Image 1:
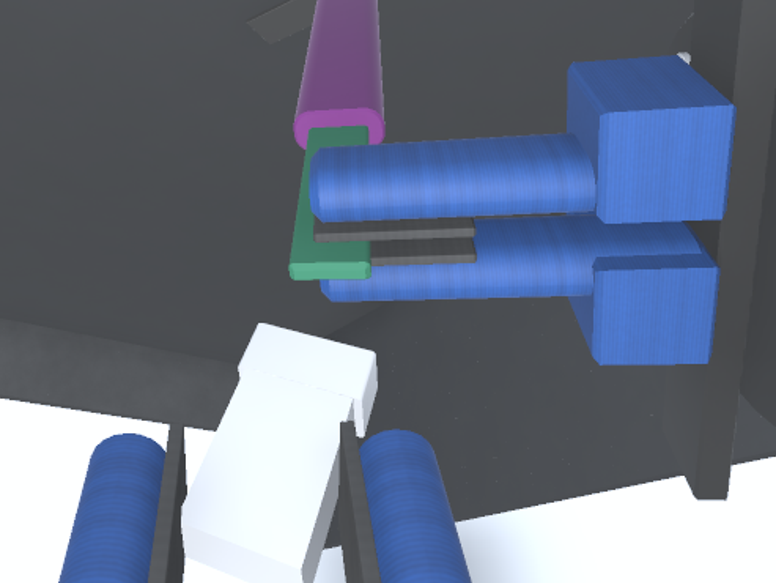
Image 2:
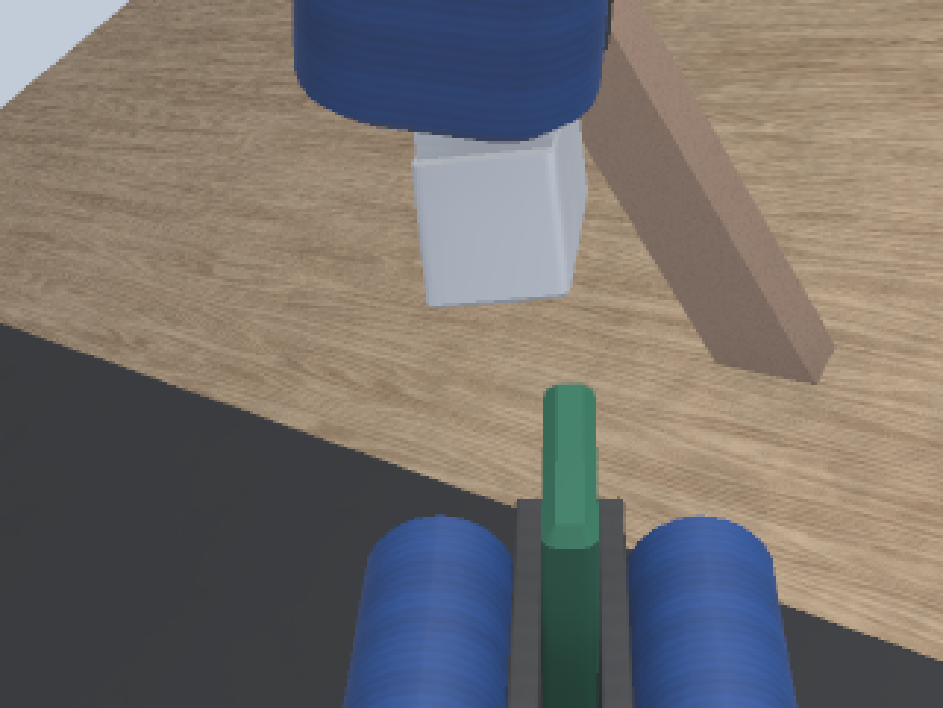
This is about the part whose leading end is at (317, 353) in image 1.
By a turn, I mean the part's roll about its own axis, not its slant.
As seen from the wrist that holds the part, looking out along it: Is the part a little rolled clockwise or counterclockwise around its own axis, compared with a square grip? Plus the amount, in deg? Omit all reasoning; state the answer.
counterclockwise, 6°
